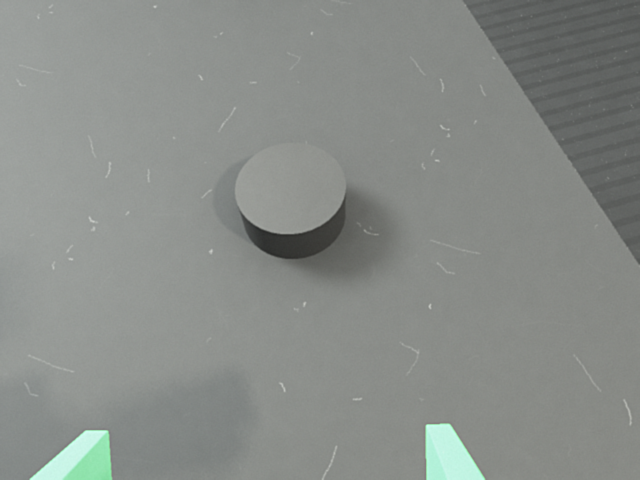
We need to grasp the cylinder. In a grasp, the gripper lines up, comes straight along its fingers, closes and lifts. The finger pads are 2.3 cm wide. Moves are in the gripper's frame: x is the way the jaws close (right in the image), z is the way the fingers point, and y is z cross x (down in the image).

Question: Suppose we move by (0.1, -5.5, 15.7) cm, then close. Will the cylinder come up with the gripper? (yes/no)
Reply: yes
